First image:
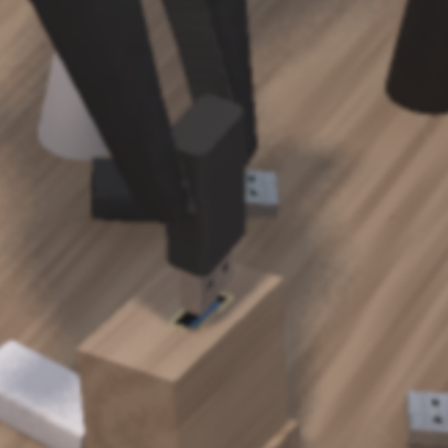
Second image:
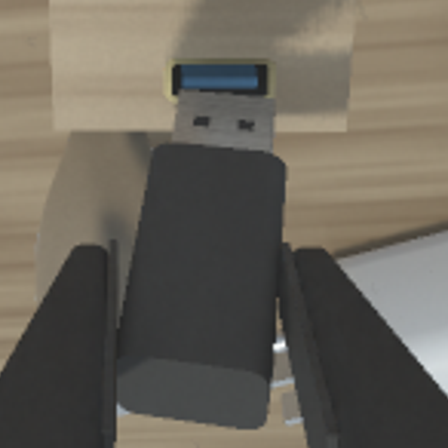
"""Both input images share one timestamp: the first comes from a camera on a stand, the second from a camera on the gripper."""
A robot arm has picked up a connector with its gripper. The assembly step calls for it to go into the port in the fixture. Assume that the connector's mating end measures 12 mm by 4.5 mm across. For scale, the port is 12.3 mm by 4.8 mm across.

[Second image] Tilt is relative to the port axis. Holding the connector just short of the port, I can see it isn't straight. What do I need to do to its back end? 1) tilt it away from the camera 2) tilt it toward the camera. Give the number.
2
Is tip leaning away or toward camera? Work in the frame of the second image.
toward
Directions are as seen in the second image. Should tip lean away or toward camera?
away
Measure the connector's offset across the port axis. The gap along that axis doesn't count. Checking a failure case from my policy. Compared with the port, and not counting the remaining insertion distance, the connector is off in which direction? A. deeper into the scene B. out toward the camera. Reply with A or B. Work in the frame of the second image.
A
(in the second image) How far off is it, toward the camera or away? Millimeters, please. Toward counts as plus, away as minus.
-1.3 mm
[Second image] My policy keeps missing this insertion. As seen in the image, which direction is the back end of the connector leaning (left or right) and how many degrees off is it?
Left, 9 degrees
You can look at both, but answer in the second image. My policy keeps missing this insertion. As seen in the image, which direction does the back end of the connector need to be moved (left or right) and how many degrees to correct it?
Right, 9 degrees
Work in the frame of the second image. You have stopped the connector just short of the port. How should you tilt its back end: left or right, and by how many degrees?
Right, 9°
